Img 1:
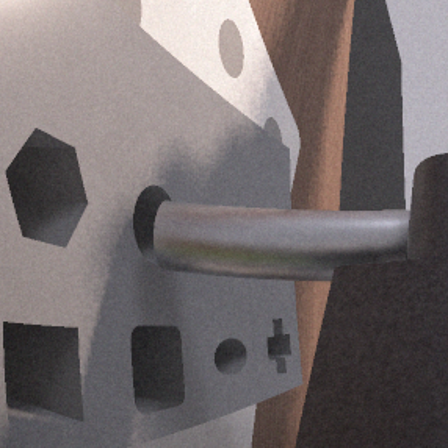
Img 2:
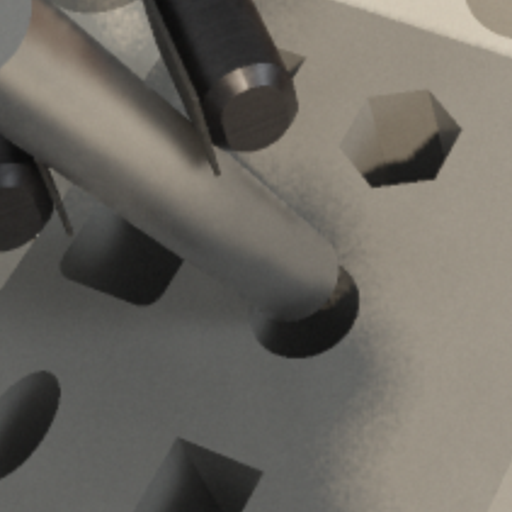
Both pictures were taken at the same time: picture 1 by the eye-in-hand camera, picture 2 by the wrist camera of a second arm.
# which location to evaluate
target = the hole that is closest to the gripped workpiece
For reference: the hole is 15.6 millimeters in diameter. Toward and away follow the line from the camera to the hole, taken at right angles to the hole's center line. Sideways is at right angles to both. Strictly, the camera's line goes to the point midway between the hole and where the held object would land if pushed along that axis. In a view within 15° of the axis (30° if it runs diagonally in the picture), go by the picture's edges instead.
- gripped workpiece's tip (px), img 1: (165, 235)
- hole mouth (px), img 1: (156, 225)
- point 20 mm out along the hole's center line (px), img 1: (248, 226)
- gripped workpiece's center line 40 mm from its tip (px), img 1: (381, 245)
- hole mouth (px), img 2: (304, 307)
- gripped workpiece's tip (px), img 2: (293, 274)
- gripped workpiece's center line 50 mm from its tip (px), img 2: (144, 159)
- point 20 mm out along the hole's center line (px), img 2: (275, 237)
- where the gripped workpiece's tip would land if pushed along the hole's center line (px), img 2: (298, 287)
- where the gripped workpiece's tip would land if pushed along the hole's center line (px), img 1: (149, 234)
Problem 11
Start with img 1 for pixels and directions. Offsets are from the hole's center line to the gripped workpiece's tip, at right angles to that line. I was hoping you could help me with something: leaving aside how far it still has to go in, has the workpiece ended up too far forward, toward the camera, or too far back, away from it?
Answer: forward
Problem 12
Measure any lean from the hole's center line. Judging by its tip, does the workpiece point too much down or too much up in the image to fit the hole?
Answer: up
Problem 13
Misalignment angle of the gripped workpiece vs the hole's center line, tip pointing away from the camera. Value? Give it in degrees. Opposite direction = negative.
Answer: -14.1
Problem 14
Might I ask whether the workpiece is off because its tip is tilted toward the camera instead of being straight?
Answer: Yes
